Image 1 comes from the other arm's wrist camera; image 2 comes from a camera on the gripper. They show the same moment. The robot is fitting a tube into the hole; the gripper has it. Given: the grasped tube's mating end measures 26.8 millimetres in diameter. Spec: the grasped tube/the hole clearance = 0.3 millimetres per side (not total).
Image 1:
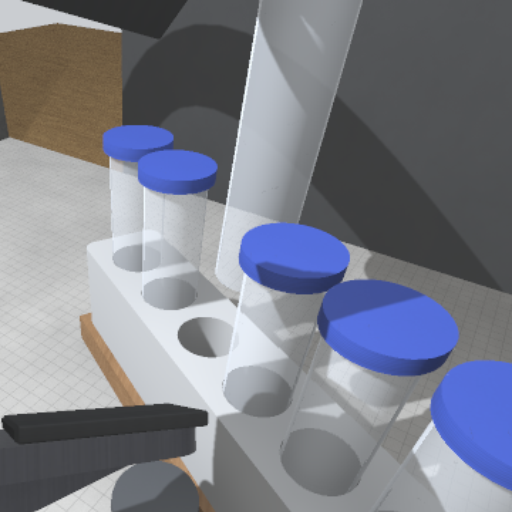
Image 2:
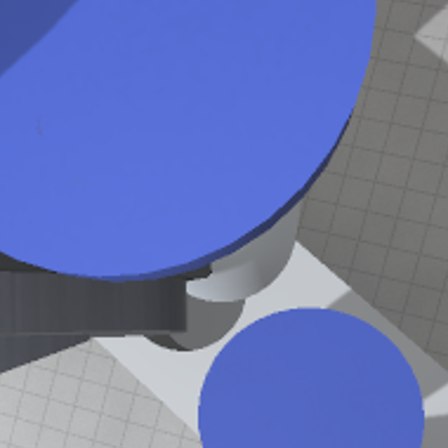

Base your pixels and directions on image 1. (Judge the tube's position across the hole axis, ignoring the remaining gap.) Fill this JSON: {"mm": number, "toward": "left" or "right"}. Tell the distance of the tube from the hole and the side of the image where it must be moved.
{"mm": 12.2, "toward": "left"}

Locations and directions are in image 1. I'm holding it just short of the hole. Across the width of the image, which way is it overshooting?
To the right.

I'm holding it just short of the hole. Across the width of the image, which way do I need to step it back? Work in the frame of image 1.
To the left.

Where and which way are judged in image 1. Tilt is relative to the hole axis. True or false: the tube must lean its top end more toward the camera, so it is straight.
False

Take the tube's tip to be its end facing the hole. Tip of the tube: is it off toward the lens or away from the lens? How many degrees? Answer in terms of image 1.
Away from the lens, 2°

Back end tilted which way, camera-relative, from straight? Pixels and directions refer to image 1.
Toward the camera.

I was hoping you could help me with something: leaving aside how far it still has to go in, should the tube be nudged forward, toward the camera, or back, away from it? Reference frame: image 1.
forward

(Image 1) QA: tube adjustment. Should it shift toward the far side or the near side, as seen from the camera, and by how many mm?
Near side, 6.9 mm
